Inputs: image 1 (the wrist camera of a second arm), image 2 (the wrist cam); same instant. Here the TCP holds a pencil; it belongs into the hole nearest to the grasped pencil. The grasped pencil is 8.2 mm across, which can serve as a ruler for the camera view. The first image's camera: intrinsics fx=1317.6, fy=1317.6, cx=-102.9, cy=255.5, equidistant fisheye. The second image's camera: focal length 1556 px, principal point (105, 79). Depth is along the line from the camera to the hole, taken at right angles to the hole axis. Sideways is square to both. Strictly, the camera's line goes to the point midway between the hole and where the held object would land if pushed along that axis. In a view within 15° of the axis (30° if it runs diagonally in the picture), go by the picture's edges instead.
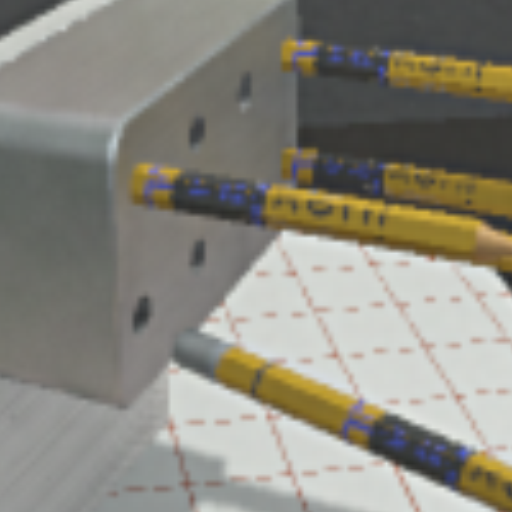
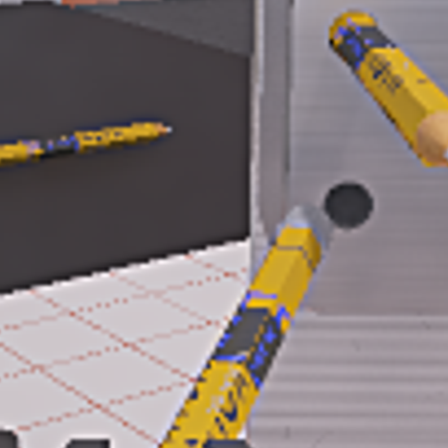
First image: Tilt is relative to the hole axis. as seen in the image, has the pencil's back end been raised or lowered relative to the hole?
it's been lowered.

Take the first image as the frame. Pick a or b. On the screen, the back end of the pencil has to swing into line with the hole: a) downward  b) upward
b

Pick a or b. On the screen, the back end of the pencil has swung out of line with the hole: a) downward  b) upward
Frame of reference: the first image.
a

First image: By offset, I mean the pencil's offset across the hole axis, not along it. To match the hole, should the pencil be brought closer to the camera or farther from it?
Farther

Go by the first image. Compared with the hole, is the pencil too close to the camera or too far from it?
Too close

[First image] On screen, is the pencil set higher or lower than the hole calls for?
lower

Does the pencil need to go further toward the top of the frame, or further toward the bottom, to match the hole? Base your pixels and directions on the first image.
Further toward the top

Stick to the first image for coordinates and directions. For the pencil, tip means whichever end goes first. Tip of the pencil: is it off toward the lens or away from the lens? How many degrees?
Away from the lens, 14°

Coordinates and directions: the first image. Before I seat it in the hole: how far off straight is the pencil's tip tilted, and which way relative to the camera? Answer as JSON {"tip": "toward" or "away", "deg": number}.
{"tip": "away", "deg": 14}
